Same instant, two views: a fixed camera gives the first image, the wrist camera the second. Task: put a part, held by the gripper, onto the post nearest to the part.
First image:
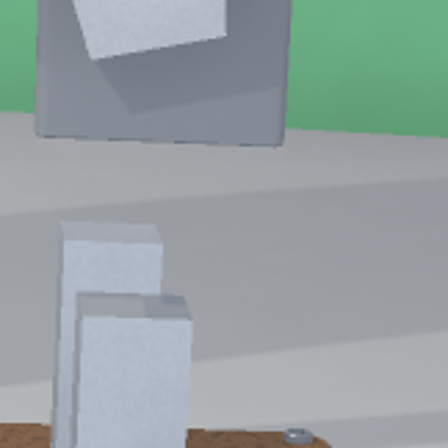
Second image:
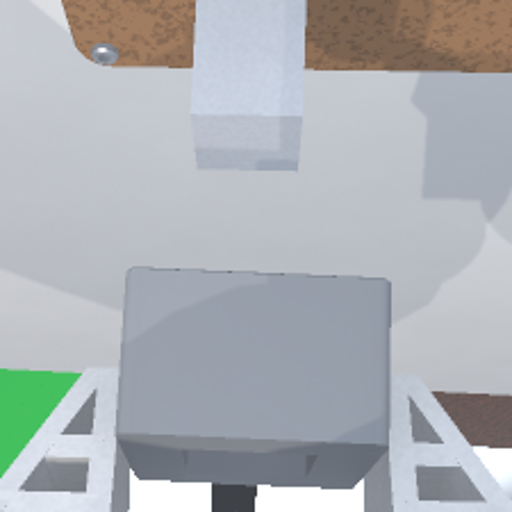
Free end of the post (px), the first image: (133, 305)
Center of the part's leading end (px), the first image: (155, 121)
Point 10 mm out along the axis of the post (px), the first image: (137, 233)
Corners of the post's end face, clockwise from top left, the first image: (76, 291), (183, 295), (192, 320), (82, 316)
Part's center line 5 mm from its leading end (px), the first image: (156, 84)
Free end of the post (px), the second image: (246, 144)
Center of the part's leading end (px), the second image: (253, 317)
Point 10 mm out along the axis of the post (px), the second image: (244, 210)
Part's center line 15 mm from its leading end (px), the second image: (249, 423)
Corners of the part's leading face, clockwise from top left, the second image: (124, 265), (393, 277), (354, 358), (145, 348)
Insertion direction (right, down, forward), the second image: [0.04, -0.98, 0.18]
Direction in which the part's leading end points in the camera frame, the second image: [0.05, -0.98, 0.19]
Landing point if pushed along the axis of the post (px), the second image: (260, 151)
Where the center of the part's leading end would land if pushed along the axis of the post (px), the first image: (145, 303)
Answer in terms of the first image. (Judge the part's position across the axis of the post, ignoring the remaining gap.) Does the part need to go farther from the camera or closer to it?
Closer to the camera, by 2 mm.
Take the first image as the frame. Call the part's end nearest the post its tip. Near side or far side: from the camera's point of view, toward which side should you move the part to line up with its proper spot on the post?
Near side
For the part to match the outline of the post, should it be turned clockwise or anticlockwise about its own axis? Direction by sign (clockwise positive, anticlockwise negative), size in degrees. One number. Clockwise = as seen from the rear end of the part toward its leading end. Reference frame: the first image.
-2
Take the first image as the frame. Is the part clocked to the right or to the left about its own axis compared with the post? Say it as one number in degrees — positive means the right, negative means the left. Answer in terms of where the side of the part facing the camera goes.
-2
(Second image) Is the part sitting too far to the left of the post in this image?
No
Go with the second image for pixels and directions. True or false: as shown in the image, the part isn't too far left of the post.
True
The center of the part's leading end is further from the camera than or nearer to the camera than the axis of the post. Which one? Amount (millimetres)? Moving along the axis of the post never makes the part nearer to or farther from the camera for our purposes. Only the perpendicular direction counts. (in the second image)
2 mm further
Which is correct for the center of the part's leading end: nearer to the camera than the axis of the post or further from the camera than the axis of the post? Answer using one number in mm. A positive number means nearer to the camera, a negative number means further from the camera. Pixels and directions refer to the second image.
-2
